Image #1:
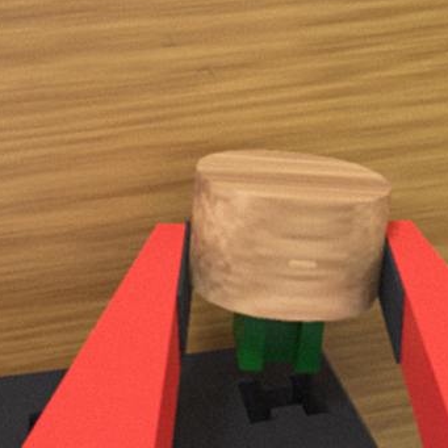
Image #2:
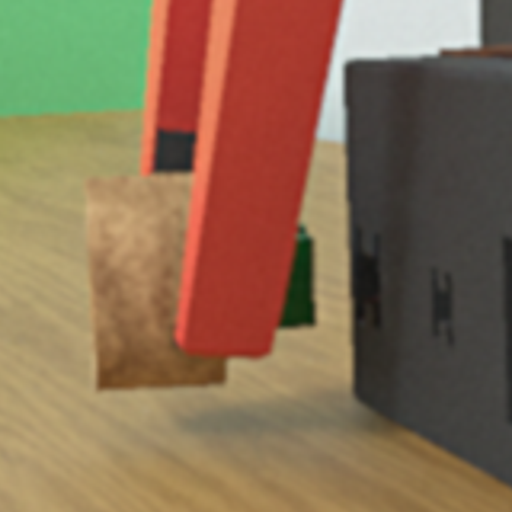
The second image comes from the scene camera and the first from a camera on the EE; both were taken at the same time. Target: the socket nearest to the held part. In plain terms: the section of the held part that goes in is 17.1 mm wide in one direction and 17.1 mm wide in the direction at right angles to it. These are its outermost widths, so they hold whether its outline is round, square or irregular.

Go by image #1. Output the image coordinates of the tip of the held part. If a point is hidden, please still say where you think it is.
[273, 353]
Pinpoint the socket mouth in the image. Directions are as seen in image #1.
[281, 395]
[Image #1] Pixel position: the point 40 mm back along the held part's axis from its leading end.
[292, 181]
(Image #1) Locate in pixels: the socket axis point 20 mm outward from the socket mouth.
[279, 314]
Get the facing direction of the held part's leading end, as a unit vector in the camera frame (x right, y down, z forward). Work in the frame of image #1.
[-0.09, 0.97, 0.21]
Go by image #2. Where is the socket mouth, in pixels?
[367, 277]
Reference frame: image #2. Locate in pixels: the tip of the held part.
[310, 274]
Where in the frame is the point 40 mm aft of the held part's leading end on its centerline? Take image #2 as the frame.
[98, 283]
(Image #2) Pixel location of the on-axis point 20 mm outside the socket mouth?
[264, 284]
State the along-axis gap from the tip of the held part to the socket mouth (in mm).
11.4 mm
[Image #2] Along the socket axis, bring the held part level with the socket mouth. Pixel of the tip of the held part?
[369, 271]
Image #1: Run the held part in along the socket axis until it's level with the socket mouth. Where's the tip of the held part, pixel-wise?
[274, 399]
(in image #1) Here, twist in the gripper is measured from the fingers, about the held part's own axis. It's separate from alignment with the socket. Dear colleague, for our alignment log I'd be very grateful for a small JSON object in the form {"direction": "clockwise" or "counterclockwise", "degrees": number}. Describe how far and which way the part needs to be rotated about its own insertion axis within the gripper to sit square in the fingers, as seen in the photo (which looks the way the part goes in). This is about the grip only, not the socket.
{"direction": "clockwise", "degrees": 6.3}
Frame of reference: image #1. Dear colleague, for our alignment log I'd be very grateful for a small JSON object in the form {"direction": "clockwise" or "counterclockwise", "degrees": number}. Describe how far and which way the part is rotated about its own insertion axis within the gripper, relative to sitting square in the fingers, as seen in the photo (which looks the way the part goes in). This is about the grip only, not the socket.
{"direction": "counterclockwise", "degrees": 6.3}
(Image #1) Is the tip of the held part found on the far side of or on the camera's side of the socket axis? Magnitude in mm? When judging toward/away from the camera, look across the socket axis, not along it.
camera's side, 1.9 mm
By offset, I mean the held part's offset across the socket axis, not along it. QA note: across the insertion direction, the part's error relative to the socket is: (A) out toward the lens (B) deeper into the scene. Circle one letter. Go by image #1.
A
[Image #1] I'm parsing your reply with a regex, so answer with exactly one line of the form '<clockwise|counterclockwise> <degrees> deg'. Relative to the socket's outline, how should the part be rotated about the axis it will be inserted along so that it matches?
counterclockwise 4.2 deg
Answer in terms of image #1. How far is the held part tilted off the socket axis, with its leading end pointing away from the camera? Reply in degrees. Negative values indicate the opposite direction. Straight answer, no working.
-1.4
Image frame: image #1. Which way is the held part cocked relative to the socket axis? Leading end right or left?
left
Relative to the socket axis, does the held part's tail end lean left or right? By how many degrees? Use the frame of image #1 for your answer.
right, 7.7°
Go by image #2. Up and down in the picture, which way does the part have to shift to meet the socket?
Down
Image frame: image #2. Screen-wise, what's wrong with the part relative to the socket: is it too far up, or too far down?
It's too far up on the screen.
